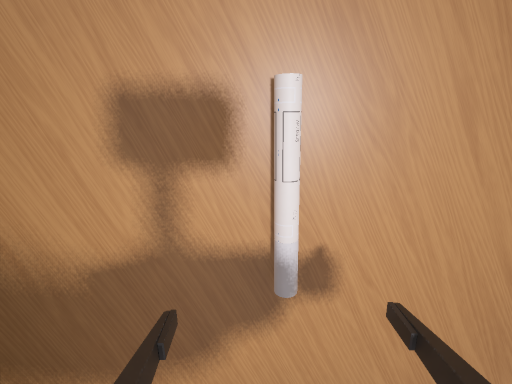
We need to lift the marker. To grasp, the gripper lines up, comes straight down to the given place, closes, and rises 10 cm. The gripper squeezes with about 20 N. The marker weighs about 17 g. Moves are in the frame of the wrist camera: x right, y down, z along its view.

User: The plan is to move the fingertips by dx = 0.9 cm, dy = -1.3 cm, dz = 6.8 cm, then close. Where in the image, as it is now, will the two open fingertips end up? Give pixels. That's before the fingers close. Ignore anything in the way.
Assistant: [220, 250] and [351, 246]

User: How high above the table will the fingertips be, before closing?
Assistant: 0.6 cm

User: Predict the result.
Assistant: It's held firmly, and lifts cleanly.
